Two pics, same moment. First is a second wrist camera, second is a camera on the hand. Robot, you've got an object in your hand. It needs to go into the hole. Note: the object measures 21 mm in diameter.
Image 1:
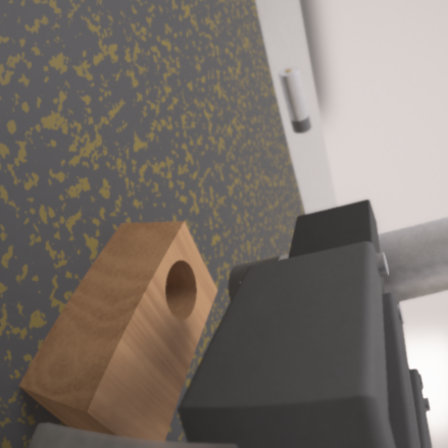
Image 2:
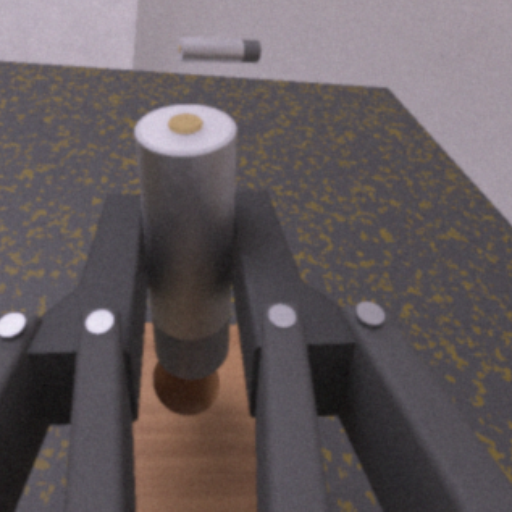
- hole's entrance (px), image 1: [182, 290]
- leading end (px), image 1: [243, 296]
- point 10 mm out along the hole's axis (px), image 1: [206, 291]
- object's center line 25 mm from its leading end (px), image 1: [317, 283]
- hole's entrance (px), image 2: [186, 379]
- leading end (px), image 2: [191, 343]
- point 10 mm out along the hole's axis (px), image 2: [190, 362]
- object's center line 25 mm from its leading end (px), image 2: [190, 280]
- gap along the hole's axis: 25.6 mm
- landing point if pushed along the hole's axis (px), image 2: [180, 390]
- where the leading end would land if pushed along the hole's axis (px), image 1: [176, 293]

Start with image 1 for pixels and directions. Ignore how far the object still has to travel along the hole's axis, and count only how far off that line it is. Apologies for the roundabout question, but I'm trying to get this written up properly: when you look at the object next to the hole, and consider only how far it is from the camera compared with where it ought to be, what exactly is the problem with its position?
It's too close to the camera

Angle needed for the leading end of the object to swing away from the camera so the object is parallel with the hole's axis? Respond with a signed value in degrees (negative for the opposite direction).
-3

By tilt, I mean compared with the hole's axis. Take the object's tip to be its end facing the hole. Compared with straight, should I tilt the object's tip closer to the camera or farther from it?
Closer to the camera.

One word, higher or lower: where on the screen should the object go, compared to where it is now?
higher

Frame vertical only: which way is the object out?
Toward the bottom

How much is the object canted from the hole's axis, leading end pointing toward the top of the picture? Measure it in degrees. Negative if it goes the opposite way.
-9

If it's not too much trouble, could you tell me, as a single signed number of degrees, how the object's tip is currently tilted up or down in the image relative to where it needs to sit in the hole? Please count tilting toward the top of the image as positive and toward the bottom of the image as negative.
-9°

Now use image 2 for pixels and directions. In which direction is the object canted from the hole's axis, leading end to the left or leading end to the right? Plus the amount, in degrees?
right, 10°

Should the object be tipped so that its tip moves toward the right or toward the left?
Its tip should move toward the left.
